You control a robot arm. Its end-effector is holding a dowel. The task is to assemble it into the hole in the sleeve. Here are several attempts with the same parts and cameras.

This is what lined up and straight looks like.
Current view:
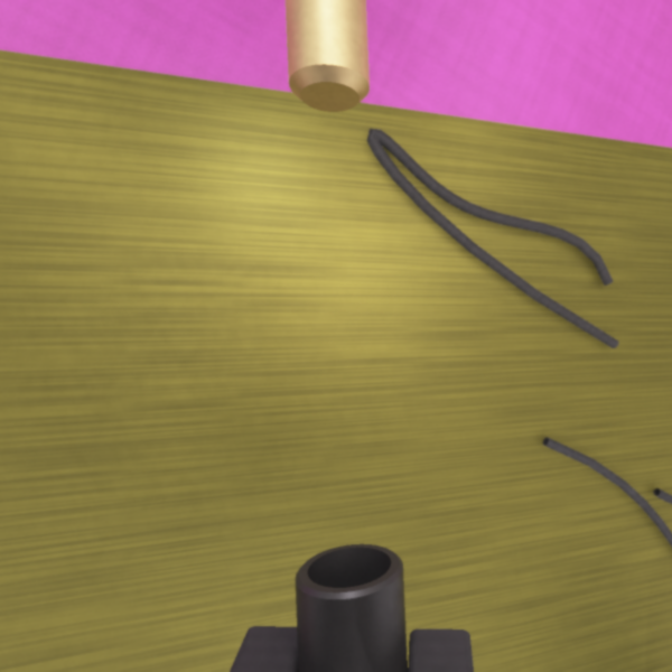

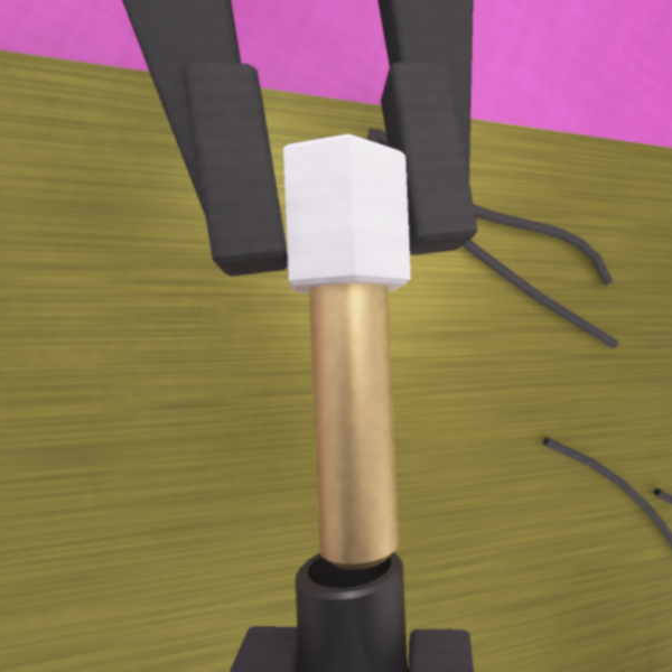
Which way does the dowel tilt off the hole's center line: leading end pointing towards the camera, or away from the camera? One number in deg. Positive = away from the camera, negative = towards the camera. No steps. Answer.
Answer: 0

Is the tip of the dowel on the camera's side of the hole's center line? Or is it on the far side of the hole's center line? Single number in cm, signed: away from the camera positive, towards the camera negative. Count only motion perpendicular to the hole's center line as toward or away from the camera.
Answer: +0.1

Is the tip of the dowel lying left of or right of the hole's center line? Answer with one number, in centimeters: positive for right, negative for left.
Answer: +0.1

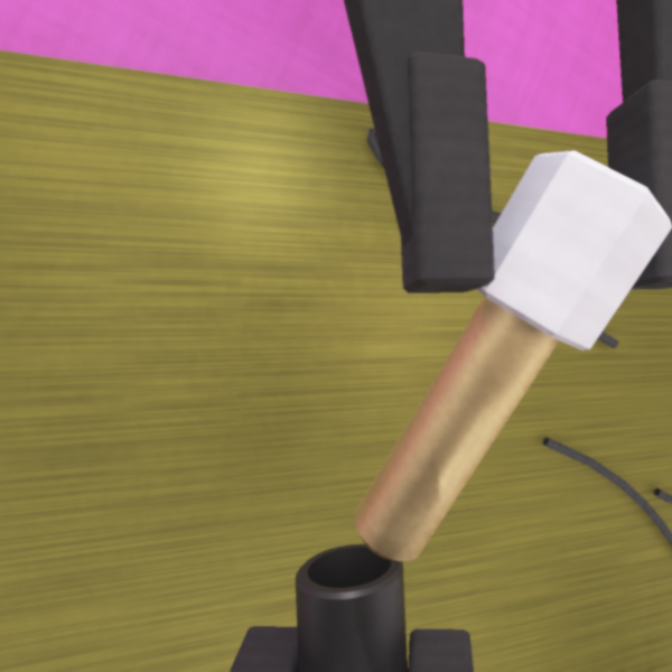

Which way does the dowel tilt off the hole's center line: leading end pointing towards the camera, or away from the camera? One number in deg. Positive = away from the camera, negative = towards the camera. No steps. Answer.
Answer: +19

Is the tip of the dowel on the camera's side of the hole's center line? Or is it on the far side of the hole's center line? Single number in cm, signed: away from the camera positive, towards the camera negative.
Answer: +0.2

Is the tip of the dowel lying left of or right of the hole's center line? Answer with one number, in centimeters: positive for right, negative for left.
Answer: +0.4

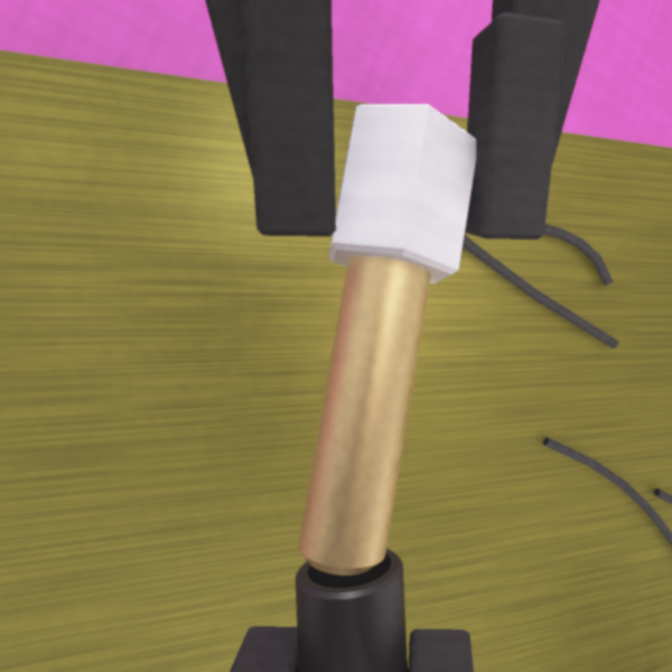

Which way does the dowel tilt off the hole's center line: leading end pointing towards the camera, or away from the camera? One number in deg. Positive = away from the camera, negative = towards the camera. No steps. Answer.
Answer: -2

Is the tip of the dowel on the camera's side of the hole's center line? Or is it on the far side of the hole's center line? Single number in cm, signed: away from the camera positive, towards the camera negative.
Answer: -0.4

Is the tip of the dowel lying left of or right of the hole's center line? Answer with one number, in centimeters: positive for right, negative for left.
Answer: -0.1

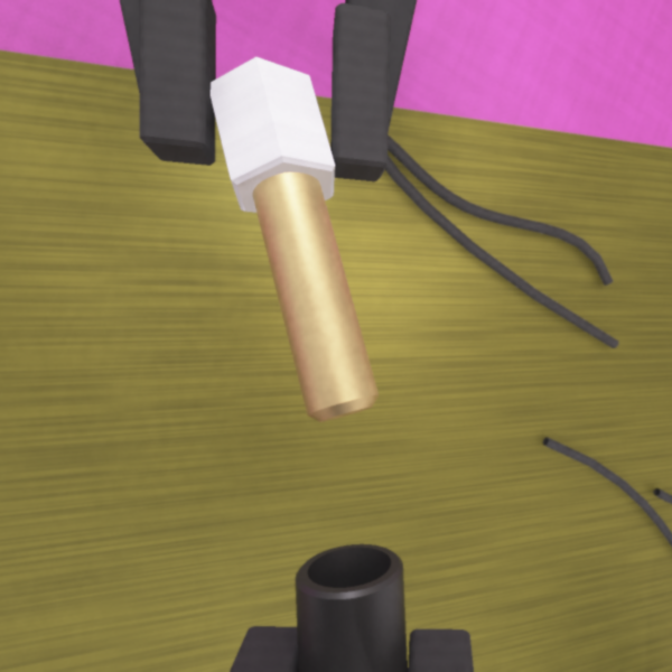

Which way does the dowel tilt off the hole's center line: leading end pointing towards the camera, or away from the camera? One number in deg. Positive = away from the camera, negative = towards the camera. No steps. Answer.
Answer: -12

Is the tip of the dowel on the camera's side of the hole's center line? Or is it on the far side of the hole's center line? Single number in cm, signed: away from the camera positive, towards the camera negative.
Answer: +0.5

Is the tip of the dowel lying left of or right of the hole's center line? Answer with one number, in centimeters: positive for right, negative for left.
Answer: 0.0

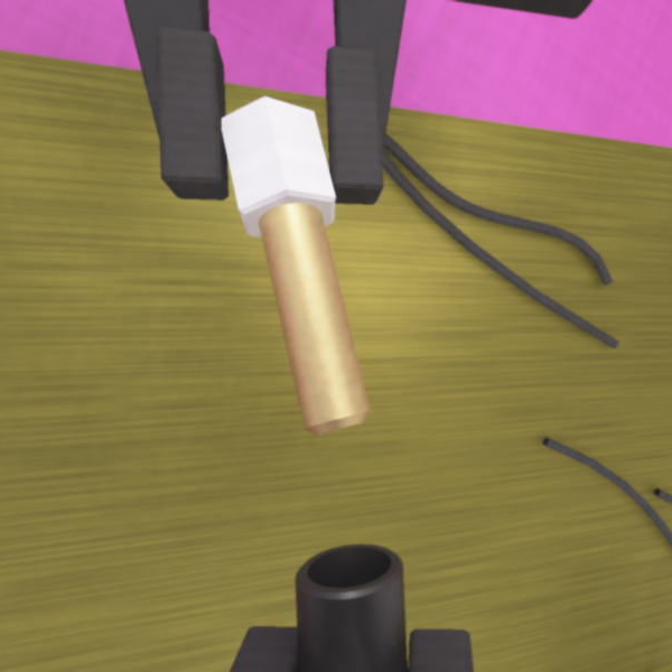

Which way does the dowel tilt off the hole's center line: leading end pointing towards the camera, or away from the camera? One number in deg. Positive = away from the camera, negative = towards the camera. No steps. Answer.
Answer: -12

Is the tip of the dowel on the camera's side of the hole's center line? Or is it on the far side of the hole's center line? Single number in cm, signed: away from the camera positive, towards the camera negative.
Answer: +0.9

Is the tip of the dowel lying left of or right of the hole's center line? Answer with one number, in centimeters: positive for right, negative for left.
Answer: 0.0

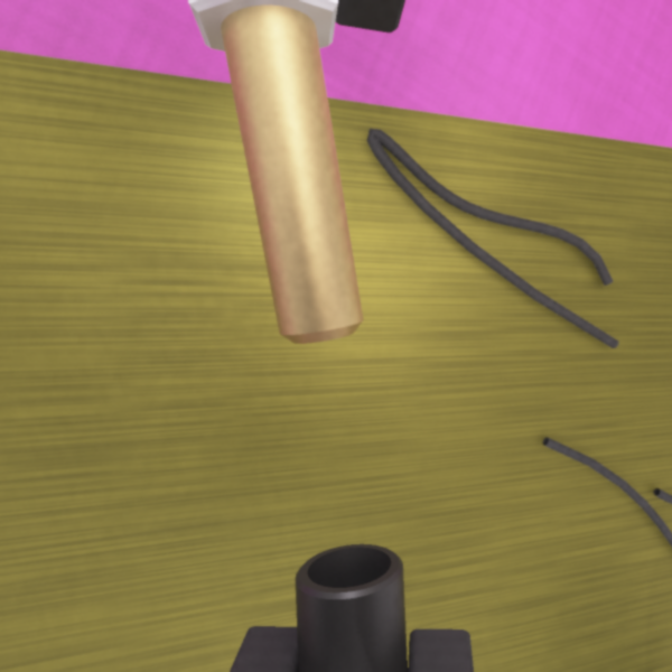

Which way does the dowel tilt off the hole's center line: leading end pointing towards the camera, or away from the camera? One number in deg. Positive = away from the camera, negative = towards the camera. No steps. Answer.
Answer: +8

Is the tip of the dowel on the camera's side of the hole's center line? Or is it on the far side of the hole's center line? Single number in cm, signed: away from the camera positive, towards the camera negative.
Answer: -0.2

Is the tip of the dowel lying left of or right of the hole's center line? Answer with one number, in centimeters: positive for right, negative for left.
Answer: -0.2

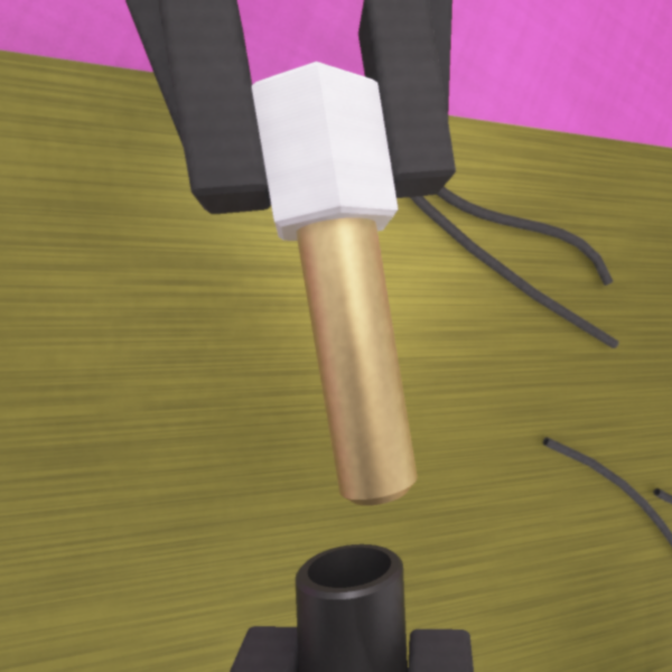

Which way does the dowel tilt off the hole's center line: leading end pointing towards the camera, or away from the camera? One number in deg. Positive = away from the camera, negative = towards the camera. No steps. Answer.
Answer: +1

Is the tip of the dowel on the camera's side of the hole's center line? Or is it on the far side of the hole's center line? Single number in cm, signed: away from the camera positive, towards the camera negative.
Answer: 0.0

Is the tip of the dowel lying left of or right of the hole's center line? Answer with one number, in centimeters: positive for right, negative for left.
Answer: +0.4
